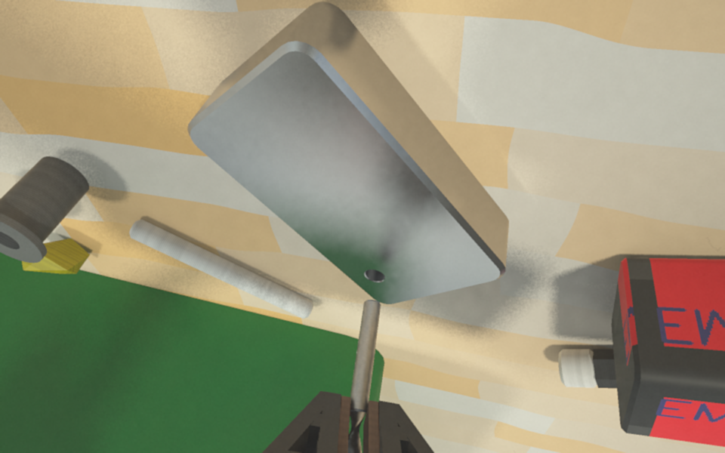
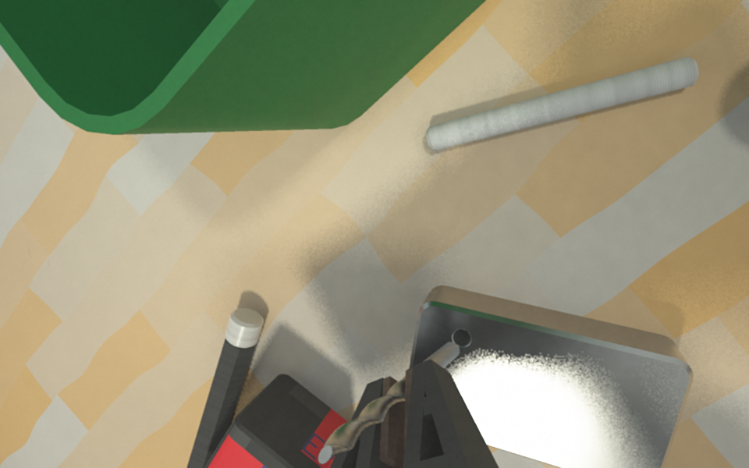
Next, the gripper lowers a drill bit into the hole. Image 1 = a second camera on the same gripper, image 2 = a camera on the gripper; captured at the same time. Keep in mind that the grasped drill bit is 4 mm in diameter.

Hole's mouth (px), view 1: [374, 276]
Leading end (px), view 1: [372, 302]
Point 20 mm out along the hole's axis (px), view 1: [353, 351]
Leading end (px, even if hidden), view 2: [452, 349]
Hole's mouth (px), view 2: [461, 338]
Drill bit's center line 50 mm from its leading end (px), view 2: [339, 443]
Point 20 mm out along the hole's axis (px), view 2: [449, 374]
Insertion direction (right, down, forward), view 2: [0.31, -0.21, 0.93]
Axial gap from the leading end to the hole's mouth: 6.8 mm
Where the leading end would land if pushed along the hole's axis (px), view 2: [456, 338]
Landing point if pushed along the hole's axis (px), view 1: [379, 278]

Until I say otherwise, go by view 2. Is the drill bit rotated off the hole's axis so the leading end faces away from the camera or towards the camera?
Away

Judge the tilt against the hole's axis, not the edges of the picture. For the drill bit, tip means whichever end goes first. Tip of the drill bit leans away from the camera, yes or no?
Yes

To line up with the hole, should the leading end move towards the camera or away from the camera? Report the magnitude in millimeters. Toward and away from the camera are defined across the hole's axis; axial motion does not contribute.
Towards, 0.5 mm

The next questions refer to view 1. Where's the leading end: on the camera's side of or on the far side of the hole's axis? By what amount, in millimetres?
Far side, 0.6 mm

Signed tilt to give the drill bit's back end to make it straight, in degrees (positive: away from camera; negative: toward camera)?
-11°

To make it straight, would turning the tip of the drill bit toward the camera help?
No
